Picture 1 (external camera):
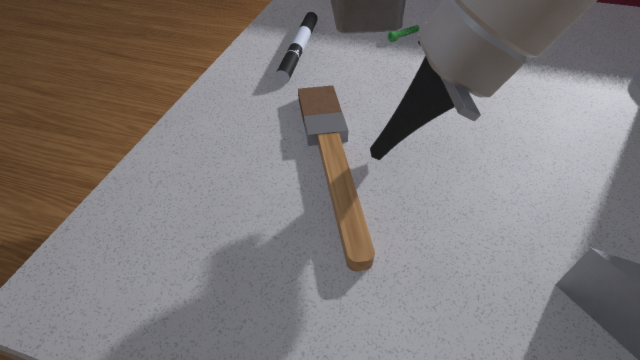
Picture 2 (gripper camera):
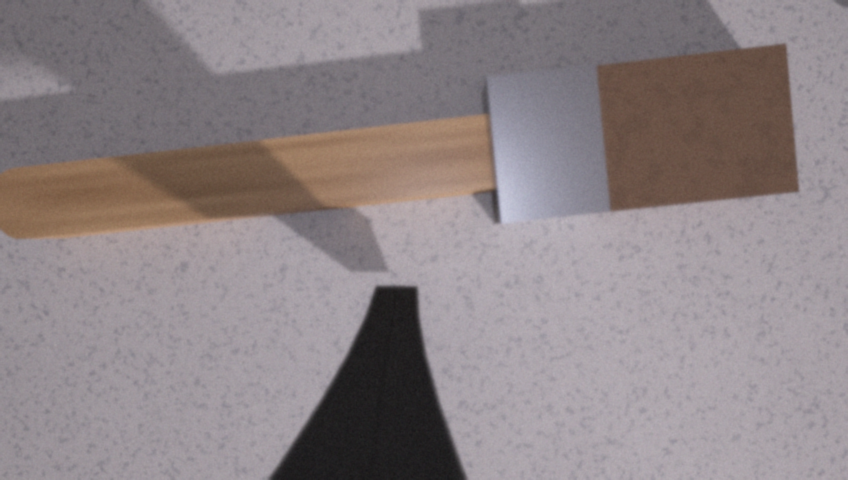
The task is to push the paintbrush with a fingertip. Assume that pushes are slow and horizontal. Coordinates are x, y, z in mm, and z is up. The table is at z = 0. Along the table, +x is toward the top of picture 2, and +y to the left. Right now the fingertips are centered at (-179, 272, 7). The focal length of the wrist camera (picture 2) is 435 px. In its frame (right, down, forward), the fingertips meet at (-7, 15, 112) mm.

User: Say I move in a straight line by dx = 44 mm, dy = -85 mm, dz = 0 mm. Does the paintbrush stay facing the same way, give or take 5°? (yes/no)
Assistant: no

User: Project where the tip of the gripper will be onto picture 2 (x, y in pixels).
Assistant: (737, 122)

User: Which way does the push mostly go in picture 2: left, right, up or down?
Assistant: right

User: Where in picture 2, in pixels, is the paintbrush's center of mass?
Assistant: (445, 160)

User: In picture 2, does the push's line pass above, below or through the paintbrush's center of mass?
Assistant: Below it

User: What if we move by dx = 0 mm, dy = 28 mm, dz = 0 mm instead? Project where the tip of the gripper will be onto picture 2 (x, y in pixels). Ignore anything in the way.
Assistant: (288, 295)
